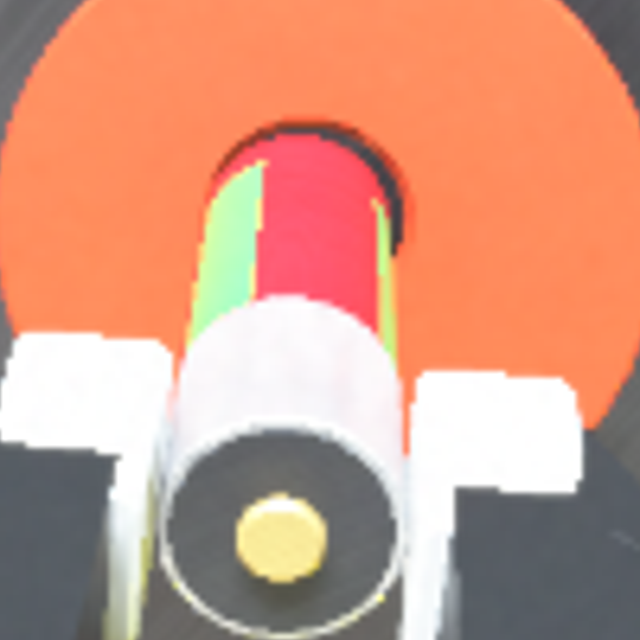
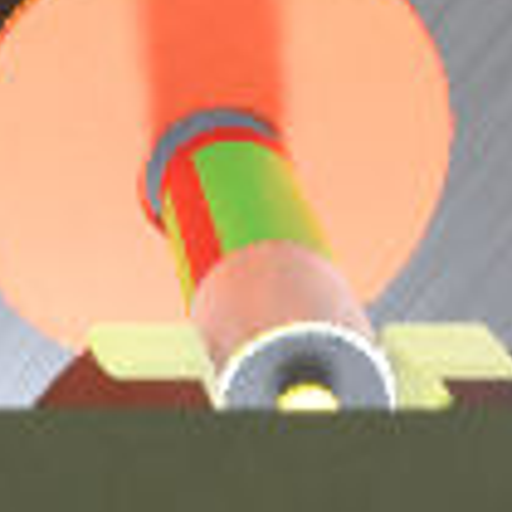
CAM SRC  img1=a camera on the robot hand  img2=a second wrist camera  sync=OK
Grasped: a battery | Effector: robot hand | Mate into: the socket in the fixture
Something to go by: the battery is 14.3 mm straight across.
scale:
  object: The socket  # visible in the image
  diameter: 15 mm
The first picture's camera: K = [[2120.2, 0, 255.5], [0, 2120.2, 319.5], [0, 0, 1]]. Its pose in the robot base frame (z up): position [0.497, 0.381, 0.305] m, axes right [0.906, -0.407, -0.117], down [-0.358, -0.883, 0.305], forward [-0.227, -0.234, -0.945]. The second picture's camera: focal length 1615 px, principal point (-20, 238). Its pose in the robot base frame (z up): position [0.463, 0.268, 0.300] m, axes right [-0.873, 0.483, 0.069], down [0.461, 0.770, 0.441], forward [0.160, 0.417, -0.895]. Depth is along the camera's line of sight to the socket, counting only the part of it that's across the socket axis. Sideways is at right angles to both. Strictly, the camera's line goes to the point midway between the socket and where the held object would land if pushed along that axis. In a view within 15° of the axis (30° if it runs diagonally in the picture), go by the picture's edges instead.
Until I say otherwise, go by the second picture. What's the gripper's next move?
Tilt the battery's tail end 2° right and 7° to the far side, pivoting on its tip. Move the battery 1 mm to the near side. Then slide it straight in.
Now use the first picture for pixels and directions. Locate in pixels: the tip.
(297, 222)
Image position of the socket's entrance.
(309, 222)
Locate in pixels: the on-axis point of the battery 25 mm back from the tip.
(290, 353)
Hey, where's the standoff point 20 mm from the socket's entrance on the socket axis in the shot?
(282, 297)
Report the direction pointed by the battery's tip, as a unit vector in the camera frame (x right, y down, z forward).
[0.04, -0.39, 0.92]
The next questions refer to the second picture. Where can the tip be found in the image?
(226, 189)
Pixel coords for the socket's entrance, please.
(215, 178)
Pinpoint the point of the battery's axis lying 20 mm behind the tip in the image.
(252, 261)
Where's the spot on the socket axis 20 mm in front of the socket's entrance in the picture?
(257, 263)
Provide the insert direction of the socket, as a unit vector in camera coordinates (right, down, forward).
[-0.07, -0.44, 0.89]
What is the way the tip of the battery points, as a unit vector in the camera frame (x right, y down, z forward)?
[0.02, -0.37, 0.93]
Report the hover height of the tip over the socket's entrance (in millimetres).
2
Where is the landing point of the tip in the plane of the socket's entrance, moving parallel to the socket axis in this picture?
(222, 182)
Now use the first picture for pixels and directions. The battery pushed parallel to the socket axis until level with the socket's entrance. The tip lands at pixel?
(299, 216)
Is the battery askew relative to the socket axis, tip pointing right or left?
Left
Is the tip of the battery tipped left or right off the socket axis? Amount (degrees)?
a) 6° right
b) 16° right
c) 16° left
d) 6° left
d
